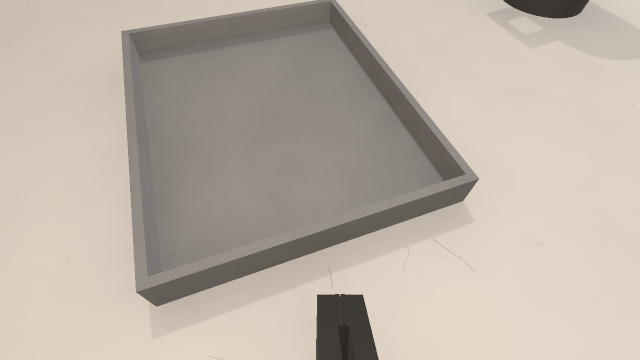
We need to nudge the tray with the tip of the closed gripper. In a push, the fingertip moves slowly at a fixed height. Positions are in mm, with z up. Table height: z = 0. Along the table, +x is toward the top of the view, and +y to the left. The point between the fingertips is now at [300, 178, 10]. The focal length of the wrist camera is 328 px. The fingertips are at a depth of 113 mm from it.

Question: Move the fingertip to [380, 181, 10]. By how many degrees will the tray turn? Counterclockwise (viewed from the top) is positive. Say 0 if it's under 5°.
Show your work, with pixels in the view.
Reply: The push goes from [338, 320] to [327, 145].
In the view, it goes mostly up.
The center of mass is at [272, 112]. Projected to the push's height, it's at [271, 104].
The push's line passes right of the center of mass.
Pushing up, right of the center of mass, turns it counterclockwise.
Answer: 10
